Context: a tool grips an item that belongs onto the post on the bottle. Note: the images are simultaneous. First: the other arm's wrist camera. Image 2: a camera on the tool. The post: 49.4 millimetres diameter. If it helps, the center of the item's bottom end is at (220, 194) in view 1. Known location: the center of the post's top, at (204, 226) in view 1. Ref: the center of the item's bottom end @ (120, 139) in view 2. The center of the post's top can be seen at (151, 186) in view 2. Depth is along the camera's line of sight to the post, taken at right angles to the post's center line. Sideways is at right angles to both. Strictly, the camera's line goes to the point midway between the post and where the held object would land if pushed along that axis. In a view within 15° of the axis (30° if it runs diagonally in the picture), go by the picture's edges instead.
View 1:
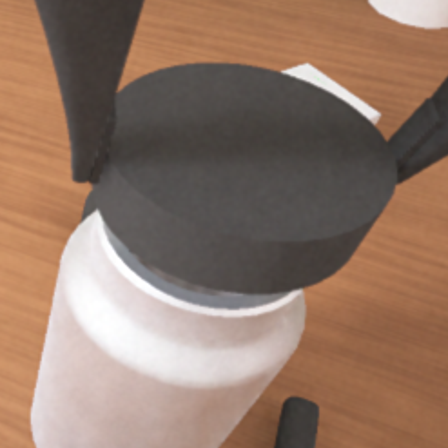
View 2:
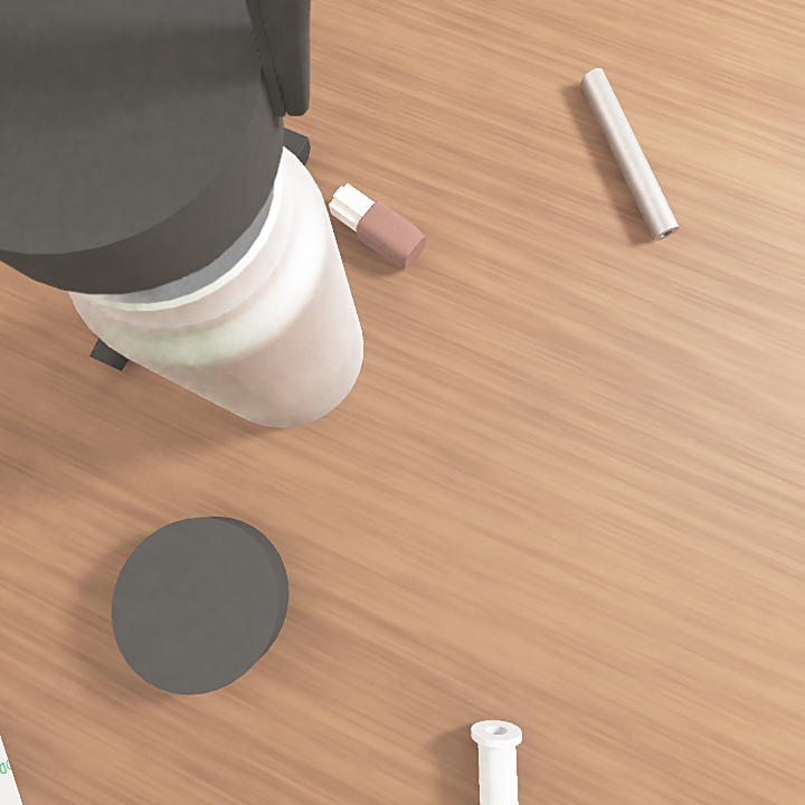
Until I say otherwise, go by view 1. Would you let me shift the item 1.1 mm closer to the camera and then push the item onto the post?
No. That move goes the wrong way. Shift the item 1.1 mm farther from the camera. Then push it straight on.
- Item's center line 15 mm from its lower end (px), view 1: (242, 139)
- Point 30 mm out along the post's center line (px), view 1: (250, 123)
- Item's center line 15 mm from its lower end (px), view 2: (66, 70)
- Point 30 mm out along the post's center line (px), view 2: (45, 55)
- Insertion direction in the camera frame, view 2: [0.02, 0.19, 0.98]
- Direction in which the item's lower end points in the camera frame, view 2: [0.00, 0.17, 0.99]
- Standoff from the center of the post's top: 11.5 mm
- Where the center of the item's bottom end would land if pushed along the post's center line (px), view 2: (153, 180)
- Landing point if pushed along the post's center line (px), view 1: (204, 229)

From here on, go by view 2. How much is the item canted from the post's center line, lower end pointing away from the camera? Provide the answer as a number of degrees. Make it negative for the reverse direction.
2

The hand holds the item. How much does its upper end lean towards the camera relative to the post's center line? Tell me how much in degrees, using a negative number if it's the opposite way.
2
